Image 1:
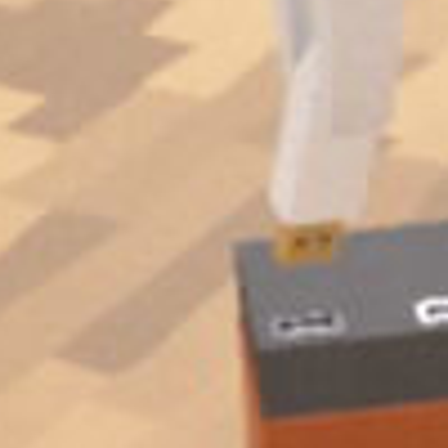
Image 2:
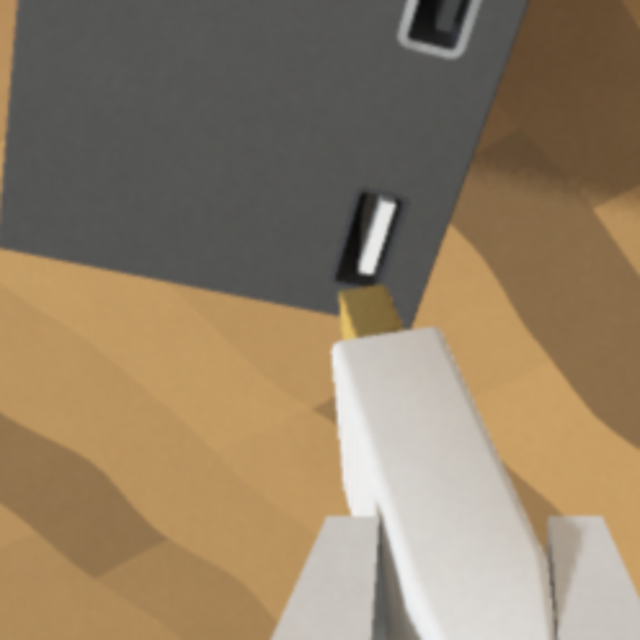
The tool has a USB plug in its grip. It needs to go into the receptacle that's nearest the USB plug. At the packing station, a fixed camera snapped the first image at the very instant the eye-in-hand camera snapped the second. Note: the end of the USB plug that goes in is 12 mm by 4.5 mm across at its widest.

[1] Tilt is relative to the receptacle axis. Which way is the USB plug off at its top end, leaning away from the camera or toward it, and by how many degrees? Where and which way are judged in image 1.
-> Toward the camera, 8°

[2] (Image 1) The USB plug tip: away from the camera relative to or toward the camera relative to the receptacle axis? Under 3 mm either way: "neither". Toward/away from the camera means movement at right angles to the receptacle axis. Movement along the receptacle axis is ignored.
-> neither

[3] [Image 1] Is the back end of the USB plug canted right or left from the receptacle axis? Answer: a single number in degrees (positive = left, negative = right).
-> -13

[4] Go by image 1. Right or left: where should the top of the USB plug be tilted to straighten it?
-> left

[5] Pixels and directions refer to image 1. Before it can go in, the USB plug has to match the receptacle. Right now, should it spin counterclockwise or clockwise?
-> clockwise

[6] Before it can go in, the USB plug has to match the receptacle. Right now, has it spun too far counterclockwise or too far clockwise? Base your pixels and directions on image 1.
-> counterclockwise
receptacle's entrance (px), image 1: [308, 324]
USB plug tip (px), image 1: [303, 256]
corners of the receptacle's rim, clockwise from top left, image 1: [276, 322], [336, 315], [339, 327], [279, 333]
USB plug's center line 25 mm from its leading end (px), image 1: [325, 154]
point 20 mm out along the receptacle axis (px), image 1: [302, 238]
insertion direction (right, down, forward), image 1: [0.03, 0.80, 0.60]
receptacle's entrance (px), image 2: [368, 241]
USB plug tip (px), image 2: [366, 340]
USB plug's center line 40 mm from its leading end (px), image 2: [470, 630]
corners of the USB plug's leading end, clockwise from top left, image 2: [338, 289], [385, 282], [392, 387], [347, 394]
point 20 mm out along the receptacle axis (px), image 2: [365, 369]
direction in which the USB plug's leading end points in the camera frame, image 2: [-0.25, -0.50, 0.83]
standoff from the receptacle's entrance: 15.8 mm
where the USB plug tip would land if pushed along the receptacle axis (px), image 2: [368, 241]
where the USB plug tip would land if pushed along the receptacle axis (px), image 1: [308, 324]

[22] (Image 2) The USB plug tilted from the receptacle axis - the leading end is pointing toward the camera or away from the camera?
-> away

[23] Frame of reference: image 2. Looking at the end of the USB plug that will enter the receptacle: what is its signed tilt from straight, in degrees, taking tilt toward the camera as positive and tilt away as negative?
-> -10°
